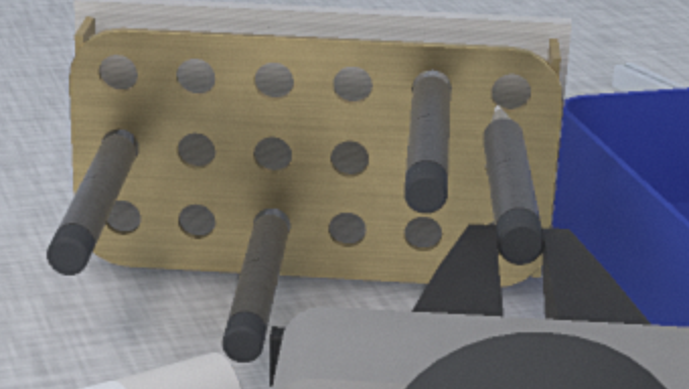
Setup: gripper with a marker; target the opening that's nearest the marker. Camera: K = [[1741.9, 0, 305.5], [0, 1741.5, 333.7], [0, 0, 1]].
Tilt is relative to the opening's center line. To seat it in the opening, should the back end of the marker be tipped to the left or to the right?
left
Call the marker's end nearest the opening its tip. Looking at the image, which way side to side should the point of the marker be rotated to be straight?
Right
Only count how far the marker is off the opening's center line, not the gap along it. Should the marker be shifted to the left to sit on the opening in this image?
No
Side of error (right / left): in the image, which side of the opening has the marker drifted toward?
Left
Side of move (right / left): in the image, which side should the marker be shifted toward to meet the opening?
Right
